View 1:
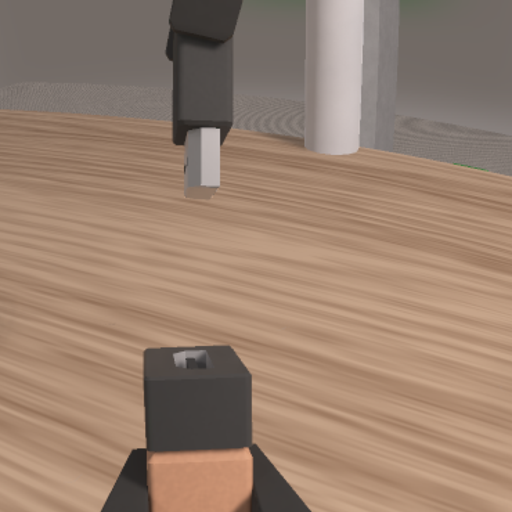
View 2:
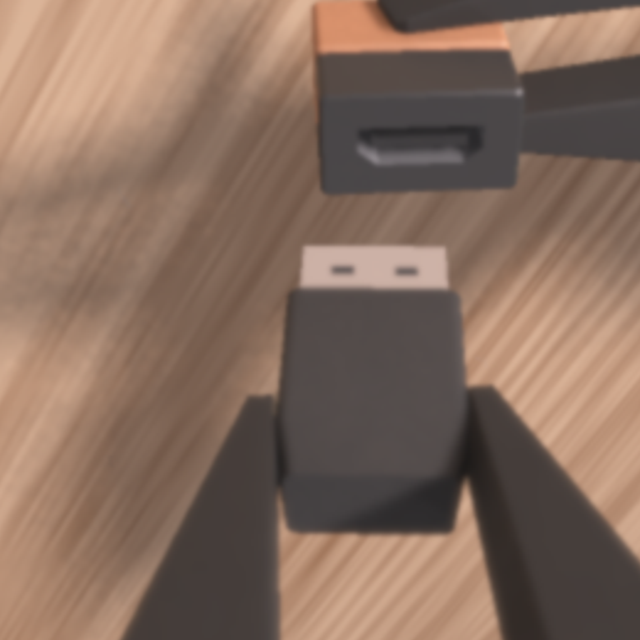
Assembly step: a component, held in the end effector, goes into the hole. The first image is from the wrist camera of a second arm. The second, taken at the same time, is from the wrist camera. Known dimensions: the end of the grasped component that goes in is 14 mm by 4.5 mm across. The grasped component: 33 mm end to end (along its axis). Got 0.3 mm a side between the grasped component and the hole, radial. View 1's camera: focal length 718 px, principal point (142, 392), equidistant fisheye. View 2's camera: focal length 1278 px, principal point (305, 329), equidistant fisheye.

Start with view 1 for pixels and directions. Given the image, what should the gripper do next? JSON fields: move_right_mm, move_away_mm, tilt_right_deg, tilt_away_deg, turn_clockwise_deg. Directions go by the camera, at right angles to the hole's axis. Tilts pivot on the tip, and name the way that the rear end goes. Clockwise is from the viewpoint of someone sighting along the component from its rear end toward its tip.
{"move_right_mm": -2.0, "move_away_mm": -7.5, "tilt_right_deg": -3, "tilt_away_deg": -5, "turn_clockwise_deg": 0}
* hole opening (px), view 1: (192, 359)
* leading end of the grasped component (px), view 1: (200, 193)
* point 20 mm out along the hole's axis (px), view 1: (187, 220)
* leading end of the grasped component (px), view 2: (374, 263)
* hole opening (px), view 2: (421, 145)
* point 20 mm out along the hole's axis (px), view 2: (441, 253)
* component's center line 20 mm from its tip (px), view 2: (372, 398)
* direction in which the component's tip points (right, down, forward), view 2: [0.05, -0.64, 0.77]
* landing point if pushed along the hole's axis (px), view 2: (358, 129)
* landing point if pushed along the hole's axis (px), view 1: (205, 350)
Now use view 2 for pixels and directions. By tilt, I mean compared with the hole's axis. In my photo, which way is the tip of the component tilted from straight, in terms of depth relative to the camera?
Away from the camera
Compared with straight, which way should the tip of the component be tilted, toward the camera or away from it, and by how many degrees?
Toward the camera, 4°
